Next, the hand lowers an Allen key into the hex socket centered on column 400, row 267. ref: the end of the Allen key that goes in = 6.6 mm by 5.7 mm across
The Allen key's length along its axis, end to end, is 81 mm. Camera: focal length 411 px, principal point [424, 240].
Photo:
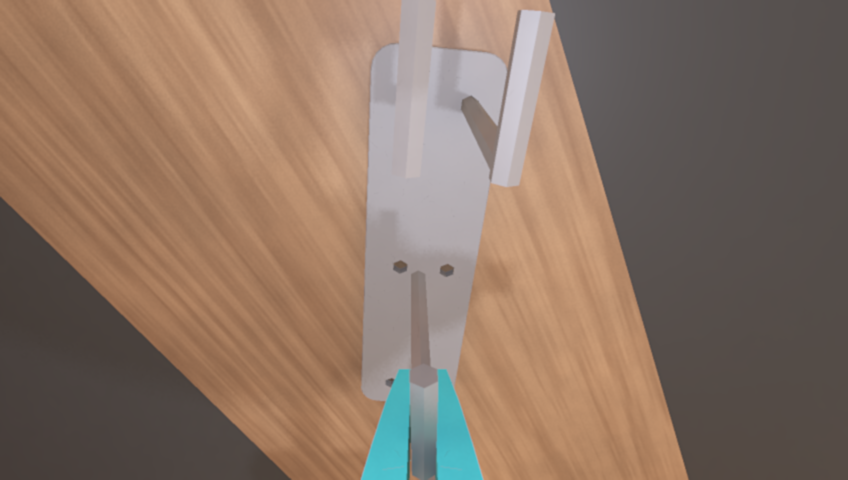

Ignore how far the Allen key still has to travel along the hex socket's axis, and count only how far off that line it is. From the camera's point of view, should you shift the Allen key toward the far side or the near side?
The far side
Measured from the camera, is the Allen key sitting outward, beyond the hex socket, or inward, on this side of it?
Inward
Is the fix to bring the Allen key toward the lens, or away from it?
Away from the lens, 2 mm.
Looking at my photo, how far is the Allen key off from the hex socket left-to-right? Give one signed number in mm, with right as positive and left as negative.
+8 mm
